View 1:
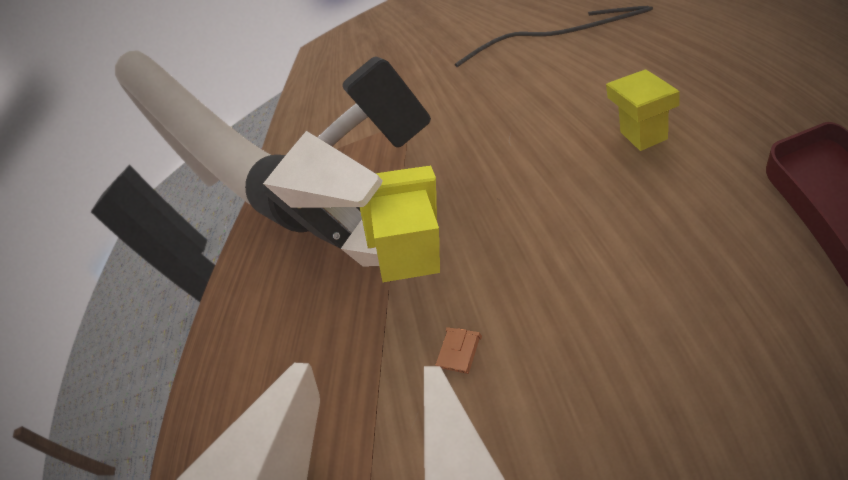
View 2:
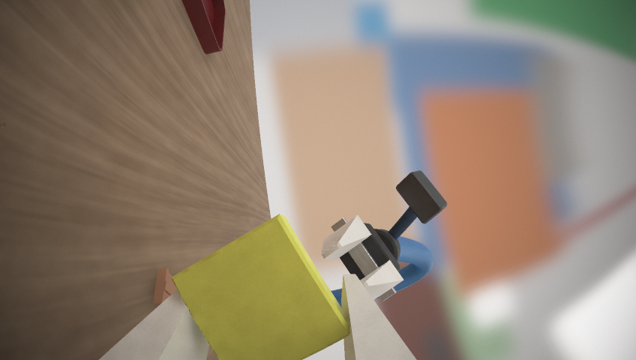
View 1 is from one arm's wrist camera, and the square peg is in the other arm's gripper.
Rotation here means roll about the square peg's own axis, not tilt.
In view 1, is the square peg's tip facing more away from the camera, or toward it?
toward

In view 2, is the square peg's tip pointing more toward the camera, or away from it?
away

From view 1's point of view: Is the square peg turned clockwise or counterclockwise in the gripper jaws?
clockwise

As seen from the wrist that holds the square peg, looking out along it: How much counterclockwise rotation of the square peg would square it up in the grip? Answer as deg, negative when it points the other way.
-31
